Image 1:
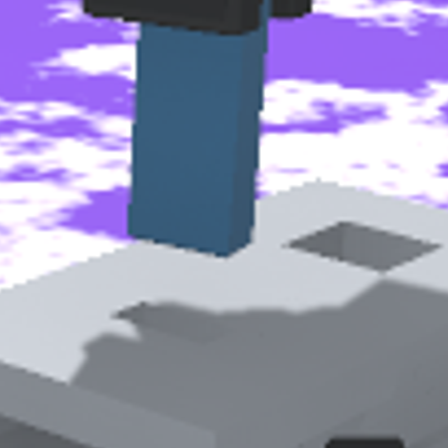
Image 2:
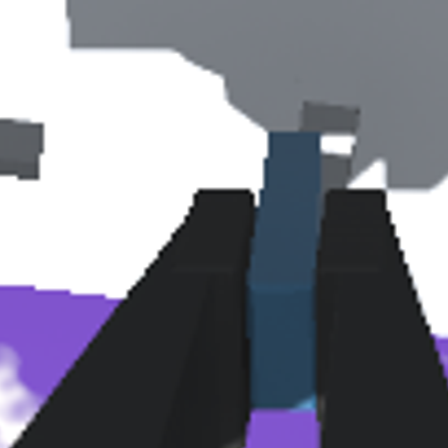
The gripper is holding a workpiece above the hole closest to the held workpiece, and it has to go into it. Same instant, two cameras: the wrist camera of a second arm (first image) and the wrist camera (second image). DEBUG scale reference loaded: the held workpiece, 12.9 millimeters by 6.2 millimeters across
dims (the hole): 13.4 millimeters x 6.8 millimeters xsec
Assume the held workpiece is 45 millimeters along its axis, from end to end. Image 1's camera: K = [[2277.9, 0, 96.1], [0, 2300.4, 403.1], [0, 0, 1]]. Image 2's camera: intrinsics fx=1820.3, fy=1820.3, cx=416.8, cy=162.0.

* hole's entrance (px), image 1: [172, 322]
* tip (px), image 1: [189, 242]
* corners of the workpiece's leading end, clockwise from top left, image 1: [133, 238], [154, 227], [245, 247], [225, 258]
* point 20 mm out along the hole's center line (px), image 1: [183, 150]
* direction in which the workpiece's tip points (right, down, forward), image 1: [-0.05, 0.93, 0.37]
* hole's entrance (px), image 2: [324, 157]
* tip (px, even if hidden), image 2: [296, 183]
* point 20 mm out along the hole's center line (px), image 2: [322, 217]
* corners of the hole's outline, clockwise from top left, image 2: [303, 101], [359, 108], [344, 213], [289, 206]
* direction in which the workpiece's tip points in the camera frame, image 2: [-0.04, -0.33, 0.94]
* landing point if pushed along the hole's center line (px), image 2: [298, 159]
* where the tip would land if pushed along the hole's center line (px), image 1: [184, 315]
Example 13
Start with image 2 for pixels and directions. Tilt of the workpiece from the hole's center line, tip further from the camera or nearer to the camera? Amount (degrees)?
0°
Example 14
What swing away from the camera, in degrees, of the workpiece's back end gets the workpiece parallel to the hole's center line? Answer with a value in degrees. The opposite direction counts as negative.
0
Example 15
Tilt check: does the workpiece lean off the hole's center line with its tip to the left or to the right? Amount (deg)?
0°
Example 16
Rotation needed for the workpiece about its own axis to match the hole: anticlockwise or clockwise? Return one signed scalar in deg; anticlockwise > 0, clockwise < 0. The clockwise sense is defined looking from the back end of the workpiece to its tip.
-8
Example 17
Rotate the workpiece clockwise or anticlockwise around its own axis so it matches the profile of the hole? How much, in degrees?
clockwise, 8°
